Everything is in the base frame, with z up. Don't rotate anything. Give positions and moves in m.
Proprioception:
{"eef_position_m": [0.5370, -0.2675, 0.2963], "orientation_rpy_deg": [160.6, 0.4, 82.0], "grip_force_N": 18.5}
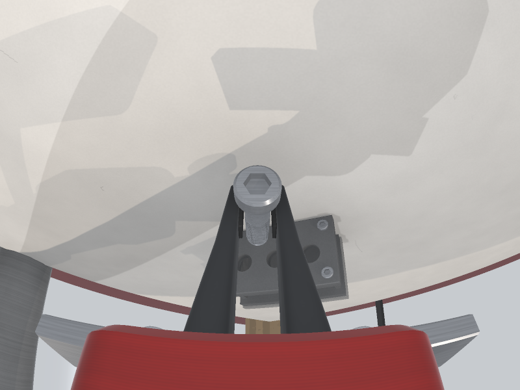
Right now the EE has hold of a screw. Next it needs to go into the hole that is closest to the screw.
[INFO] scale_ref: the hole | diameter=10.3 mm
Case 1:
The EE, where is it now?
[0.5370, -0.2675, 0.2963]
